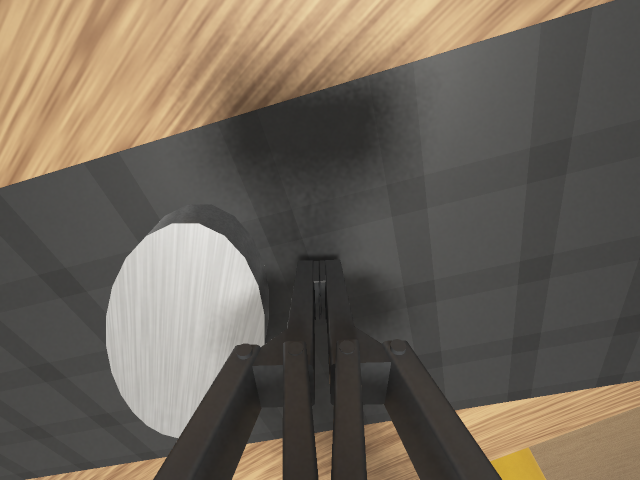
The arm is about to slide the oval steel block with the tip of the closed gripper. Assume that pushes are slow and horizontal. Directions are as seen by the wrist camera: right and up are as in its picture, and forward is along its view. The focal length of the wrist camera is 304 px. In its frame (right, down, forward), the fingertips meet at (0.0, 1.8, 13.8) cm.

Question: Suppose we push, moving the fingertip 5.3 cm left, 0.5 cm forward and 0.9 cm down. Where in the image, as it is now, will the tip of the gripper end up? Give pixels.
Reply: (207, 298)

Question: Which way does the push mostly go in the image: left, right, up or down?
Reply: left

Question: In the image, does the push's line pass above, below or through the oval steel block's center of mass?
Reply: Above it

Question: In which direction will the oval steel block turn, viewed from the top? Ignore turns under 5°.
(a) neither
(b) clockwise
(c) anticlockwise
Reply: c

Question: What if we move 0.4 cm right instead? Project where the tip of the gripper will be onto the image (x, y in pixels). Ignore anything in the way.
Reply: (328, 279)

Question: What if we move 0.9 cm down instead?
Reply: (319, 299)

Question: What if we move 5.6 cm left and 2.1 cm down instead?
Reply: (196, 325)
